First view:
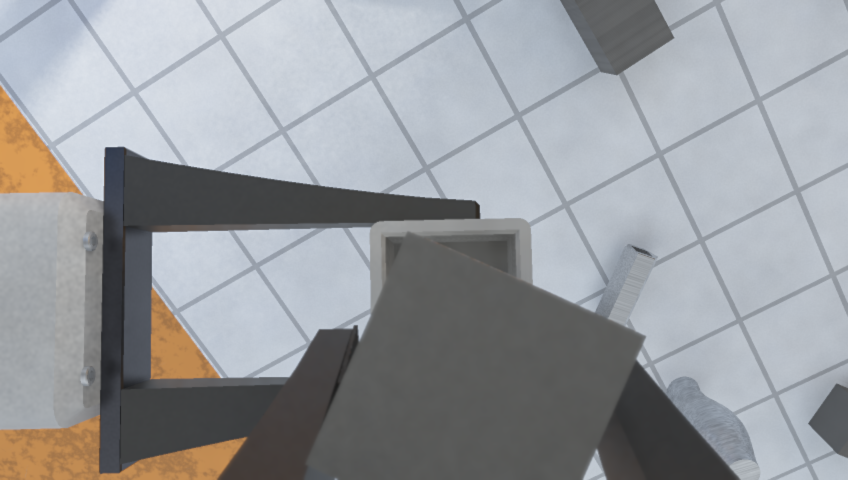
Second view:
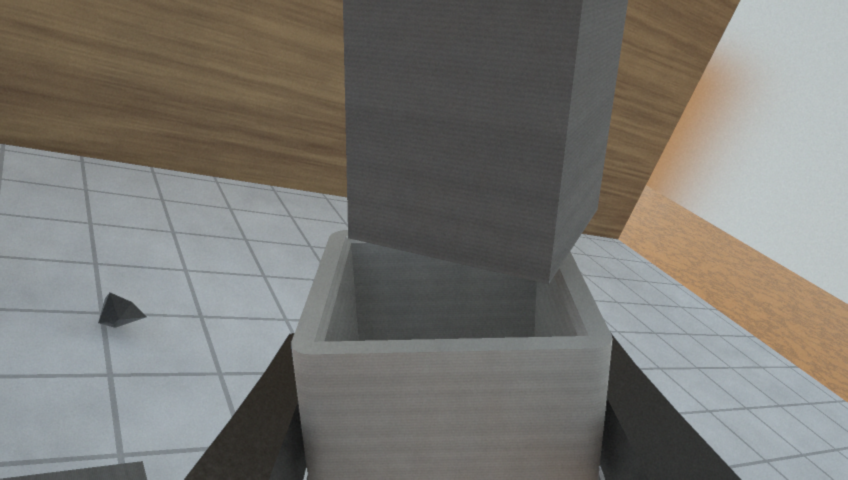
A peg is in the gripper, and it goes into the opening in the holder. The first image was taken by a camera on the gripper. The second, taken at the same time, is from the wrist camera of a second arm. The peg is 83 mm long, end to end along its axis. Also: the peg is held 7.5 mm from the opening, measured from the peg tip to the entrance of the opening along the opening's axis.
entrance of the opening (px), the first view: (451, 300)
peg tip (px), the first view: (467, 323)
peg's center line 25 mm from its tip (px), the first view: (468, 336)
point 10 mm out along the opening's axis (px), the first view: (451, 301)
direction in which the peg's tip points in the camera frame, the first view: [0.06, 0.02, 1.00]
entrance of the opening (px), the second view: (447, 277)
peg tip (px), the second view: (481, 222)
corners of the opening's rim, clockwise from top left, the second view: (350, 237), (538, 233), (579, 332), (322, 337)
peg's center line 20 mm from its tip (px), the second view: (489, 93)
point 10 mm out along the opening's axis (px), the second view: (446, 217)
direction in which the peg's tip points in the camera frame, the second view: [-0.03, 0.91, 0.41]
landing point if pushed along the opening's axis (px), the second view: (480, 266)
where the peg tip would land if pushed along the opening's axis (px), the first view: (467, 321)
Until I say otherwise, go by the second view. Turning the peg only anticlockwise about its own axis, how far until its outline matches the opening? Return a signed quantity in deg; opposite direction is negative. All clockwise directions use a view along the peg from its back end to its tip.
25
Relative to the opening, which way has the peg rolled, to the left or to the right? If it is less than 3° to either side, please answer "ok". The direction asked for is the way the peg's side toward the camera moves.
left
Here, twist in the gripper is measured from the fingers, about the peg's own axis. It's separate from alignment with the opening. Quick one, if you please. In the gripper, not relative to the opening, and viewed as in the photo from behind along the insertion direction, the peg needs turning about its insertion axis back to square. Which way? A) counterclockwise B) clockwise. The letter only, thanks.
A
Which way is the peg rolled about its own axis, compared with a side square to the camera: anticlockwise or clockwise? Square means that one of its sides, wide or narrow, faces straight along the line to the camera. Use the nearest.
clockwise
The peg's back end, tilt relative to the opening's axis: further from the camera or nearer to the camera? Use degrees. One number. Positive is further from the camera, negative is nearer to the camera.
-1
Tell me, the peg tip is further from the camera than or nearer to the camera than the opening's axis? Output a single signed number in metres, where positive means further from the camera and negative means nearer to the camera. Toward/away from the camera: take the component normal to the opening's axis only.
0.004
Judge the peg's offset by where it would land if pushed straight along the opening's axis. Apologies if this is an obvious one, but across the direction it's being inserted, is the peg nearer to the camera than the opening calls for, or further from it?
further
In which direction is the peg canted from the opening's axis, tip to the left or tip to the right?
left
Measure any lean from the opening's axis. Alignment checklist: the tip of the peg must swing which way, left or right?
right
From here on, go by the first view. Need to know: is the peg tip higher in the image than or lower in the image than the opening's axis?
lower
